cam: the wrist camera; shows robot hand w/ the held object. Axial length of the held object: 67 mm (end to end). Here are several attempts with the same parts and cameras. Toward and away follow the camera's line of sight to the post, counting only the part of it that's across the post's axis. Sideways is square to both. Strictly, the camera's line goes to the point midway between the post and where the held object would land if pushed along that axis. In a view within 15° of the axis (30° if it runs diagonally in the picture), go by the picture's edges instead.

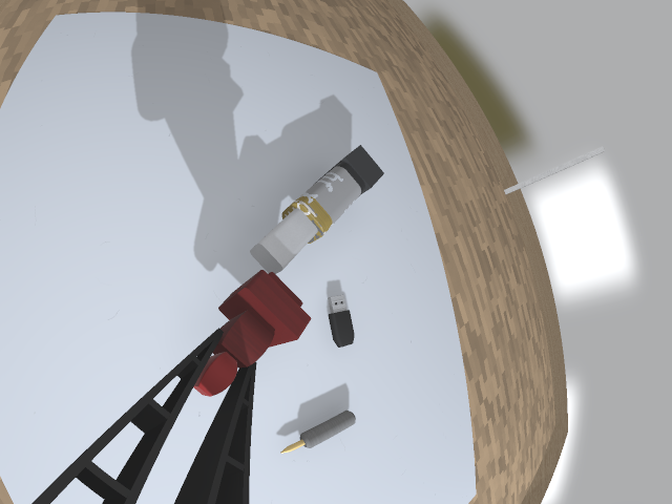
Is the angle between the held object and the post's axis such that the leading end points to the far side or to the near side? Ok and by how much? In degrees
Far side, 11°
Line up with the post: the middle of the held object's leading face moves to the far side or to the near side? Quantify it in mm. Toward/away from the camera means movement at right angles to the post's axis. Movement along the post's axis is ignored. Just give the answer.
Near side, 1.5 mm
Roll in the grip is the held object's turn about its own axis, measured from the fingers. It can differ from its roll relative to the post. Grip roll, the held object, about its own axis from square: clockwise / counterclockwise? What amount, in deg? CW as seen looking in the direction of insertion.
Counterclockwise, 1°
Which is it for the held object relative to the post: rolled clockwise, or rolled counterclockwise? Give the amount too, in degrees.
Counterclockwise, 1°
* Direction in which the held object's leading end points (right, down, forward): [0.40, -0.56, 0.72]
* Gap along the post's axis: 9.4 mm

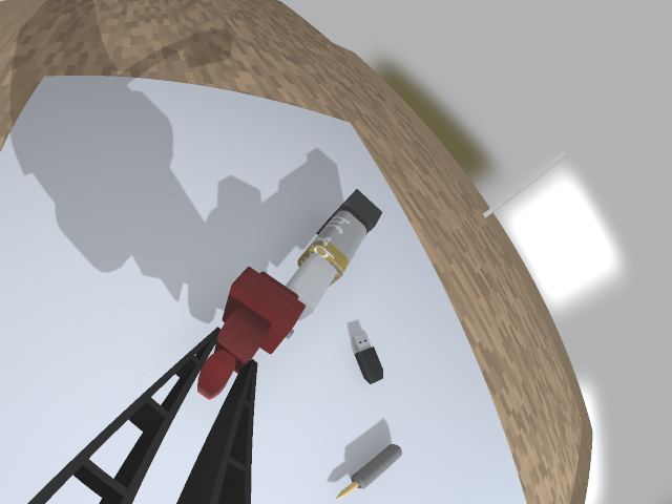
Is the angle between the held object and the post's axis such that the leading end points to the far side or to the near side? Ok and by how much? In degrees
Far side, 1°
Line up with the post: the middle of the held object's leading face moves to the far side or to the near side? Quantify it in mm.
Far side, 0.2 mm
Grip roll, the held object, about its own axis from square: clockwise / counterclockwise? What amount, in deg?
Counterclockwise, 18°
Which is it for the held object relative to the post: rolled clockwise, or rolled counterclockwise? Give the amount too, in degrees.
Counterclockwise, 9°
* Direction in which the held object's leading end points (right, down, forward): [0.35, -0.56, 0.75]
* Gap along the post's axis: 1.6 mm

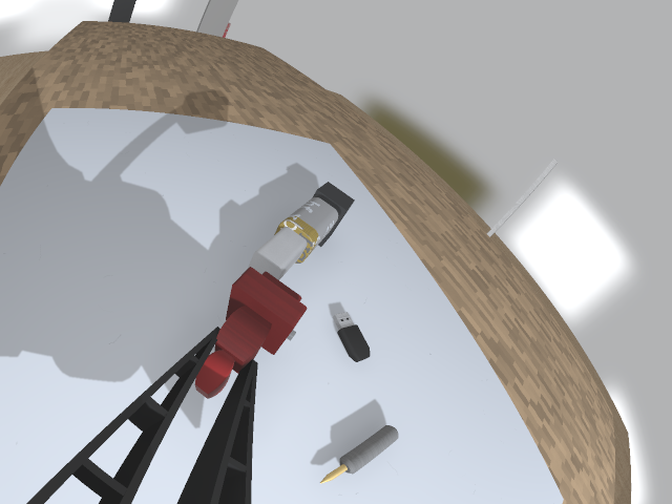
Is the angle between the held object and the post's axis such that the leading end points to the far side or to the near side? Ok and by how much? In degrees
Near side, 8°
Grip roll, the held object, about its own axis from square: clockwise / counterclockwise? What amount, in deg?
Counterclockwise, 19°
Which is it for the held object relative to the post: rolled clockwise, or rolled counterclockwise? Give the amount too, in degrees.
Counterclockwise, 1°
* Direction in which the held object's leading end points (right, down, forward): [0.40, -0.56, 0.72]
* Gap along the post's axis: 10.3 mm

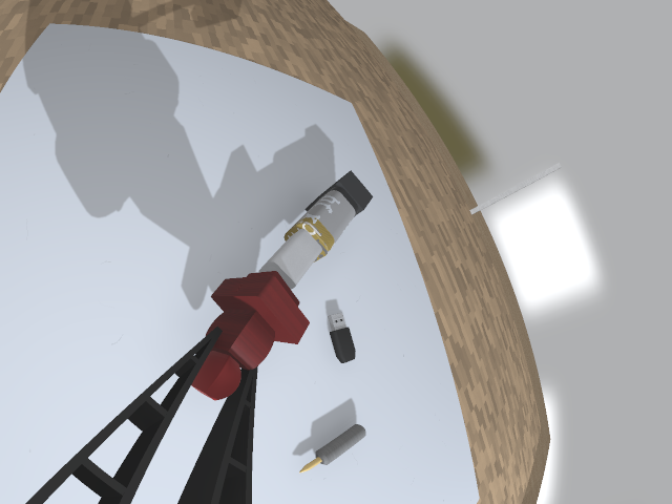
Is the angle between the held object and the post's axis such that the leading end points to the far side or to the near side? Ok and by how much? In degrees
Near side, 3°
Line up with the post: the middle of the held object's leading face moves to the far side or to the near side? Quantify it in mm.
Far side, 3.4 mm
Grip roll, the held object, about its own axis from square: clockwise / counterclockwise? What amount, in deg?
Clockwise, 19°
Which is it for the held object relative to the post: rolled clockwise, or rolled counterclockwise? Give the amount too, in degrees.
Clockwise, 19°
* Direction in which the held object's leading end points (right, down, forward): [0.38, -0.63, 0.67]
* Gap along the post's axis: 8.2 mm

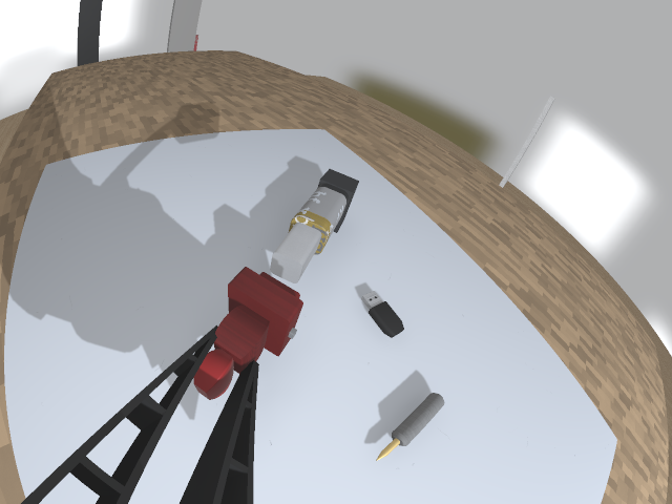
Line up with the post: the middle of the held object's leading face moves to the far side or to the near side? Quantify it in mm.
Far side, 3.2 mm
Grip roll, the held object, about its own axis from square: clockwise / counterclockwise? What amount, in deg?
Counterclockwise, 27°
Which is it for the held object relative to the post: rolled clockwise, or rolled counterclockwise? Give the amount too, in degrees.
Clockwise, 1°
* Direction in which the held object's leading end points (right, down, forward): [0.40, -0.56, 0.72]
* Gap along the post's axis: 21.4 mm

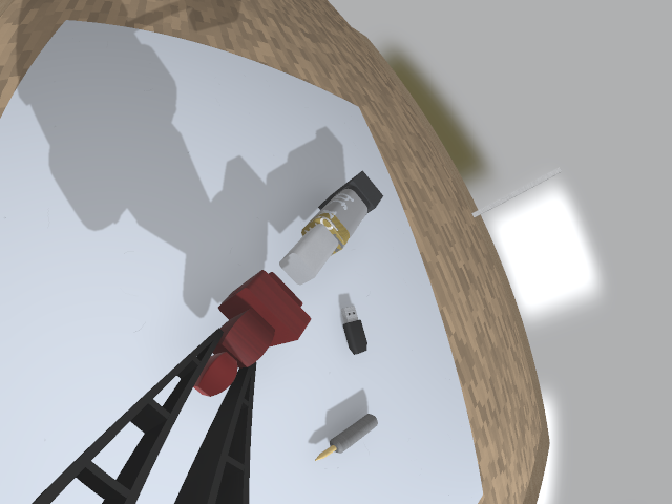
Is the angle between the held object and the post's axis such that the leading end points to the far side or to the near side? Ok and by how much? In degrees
0°
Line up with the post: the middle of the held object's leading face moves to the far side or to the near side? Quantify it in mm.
0.0 mm
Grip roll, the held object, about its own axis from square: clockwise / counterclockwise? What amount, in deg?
0°
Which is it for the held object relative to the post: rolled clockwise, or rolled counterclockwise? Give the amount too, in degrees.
0°
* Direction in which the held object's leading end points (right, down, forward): [0.40, -0.56, 0.72]
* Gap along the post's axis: 21.7 mm

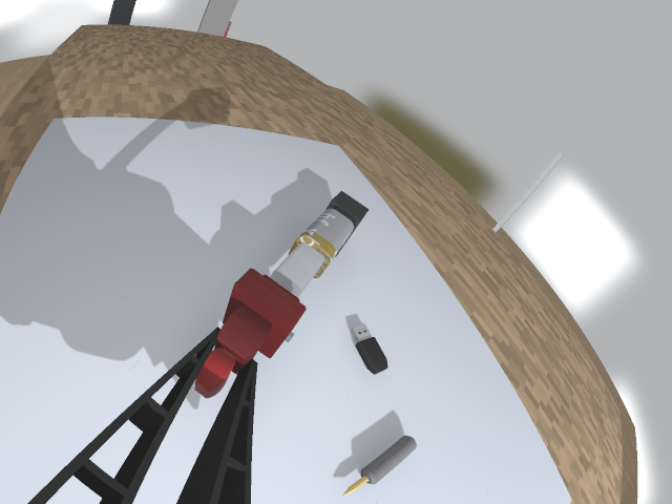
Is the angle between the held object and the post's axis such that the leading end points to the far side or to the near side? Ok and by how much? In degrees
0°
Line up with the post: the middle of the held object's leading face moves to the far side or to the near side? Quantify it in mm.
Near side, 0.3 mm
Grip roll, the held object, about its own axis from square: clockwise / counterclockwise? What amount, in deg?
Counterclockwise, 19°
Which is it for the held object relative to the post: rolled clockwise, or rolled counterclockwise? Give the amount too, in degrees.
0°
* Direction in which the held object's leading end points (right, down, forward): [0.36, -0.50, 0.79]
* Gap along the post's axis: 8.4 mm

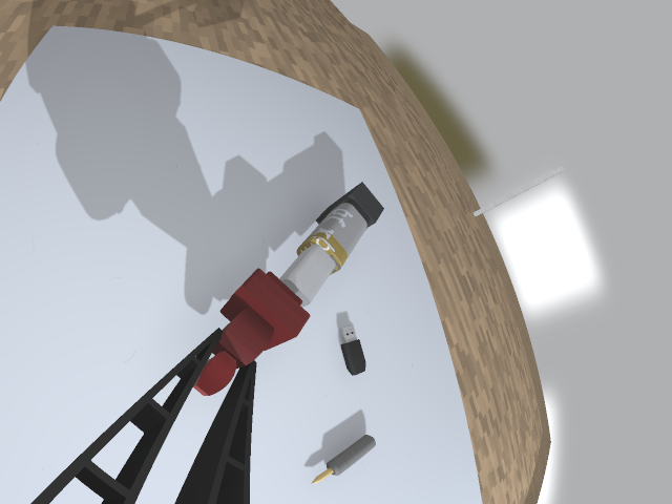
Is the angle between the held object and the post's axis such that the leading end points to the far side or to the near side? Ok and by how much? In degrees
Far side, 1°
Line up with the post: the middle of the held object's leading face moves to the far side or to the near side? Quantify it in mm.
Far side, 1.3 mm
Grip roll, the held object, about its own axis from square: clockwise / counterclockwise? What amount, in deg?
Counterclockwise, 6°
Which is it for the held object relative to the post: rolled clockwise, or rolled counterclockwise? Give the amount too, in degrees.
Counterclockwise, 6°
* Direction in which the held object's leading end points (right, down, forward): [0.40, -0.56, 0.72]
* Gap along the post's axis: 5.6 mm
